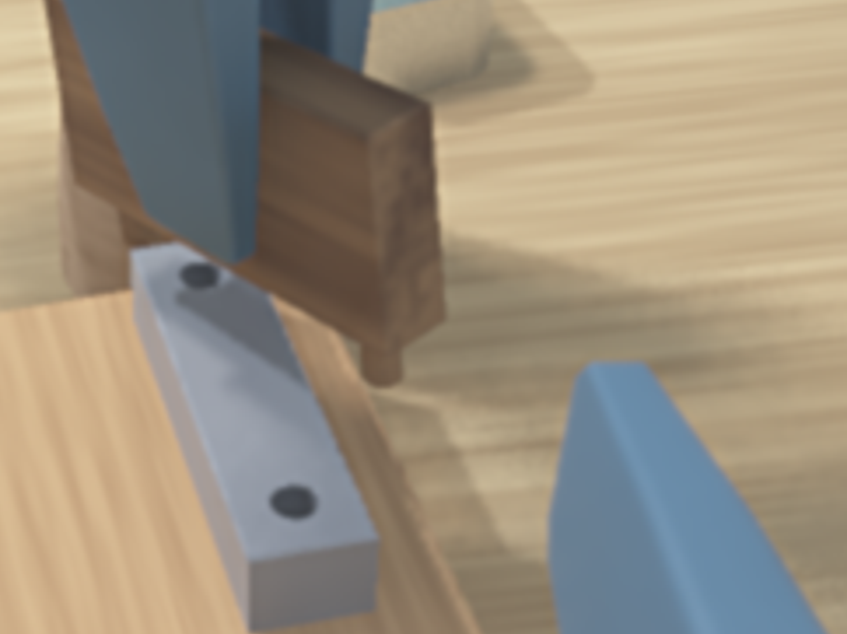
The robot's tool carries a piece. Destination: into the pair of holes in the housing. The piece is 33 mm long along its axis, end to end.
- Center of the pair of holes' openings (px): (245, 381)
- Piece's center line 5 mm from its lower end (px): (251, 268)
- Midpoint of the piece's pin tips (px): (255, 307)
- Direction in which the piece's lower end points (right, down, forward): [0.16, 0.82, 0.55]
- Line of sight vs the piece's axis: 54 degrees
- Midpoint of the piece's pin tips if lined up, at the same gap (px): (245, 323)
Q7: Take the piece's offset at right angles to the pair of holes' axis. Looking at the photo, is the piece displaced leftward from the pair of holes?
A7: No
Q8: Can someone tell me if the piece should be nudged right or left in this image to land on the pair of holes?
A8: It should be nudged left.
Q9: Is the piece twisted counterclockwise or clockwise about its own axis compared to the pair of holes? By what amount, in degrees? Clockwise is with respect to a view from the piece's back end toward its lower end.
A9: Counterclockwise, 27 degrees
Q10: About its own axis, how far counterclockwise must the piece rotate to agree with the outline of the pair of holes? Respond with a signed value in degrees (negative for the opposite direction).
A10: -27
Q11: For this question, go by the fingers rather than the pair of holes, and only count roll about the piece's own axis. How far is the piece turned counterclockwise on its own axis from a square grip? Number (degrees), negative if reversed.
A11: 1
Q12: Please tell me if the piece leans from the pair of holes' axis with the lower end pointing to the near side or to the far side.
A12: Near side
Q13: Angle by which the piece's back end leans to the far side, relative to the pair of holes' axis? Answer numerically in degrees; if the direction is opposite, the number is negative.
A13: 3
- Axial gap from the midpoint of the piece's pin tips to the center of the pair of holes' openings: 8.0 mm
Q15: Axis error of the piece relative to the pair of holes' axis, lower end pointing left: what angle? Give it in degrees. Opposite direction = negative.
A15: -6
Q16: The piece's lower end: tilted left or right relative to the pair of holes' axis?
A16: Right
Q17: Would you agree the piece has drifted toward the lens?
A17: No
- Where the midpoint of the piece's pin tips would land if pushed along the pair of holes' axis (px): (255, 364)
